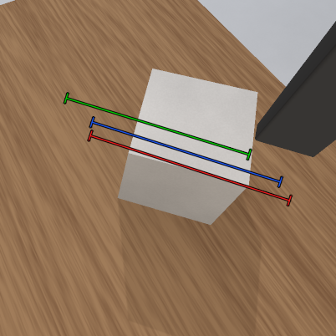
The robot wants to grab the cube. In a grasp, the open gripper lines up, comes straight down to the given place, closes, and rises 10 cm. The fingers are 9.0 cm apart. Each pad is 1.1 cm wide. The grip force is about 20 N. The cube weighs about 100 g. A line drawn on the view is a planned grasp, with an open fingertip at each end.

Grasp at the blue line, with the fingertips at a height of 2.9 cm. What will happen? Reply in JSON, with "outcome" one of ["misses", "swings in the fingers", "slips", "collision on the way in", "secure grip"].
{"outcome": "secure grip"}
